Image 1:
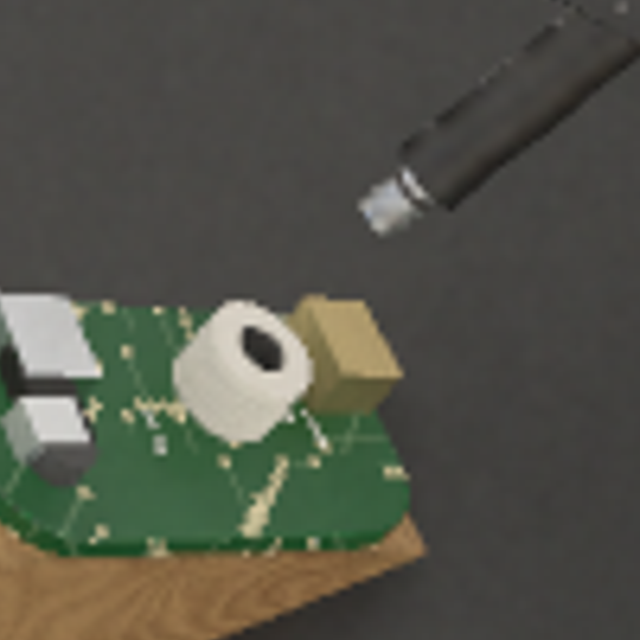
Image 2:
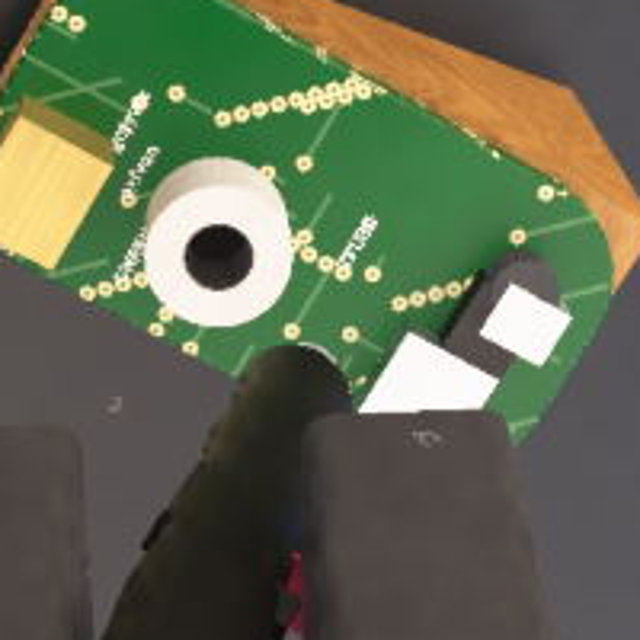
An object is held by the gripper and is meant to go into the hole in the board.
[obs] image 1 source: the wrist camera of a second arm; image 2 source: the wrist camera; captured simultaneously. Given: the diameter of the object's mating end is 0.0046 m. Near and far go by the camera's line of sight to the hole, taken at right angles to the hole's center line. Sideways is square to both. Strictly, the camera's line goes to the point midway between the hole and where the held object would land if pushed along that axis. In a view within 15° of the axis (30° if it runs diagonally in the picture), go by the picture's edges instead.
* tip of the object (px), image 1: (377, 217)
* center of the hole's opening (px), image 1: (262, 349)
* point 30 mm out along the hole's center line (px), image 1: (438, 152)
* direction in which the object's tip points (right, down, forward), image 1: [-0.72, 0.62, 0.31]
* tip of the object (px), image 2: (306, 374)
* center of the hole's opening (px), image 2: (218, 257)
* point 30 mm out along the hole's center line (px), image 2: (231, 419)
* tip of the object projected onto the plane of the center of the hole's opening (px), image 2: (286, 253)
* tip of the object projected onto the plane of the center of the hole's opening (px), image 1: (239, 371)
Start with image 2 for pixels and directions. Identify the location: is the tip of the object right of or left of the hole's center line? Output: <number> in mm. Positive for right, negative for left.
+5.4
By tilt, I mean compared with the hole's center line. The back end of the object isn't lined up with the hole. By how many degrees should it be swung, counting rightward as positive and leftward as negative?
+10.0°
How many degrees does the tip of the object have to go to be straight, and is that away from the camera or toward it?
9.0°, toward the camera
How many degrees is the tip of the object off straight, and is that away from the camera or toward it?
9.0°, away from the camera
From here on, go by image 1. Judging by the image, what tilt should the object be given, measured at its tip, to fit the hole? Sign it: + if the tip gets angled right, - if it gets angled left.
8.6°
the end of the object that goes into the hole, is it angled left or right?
left
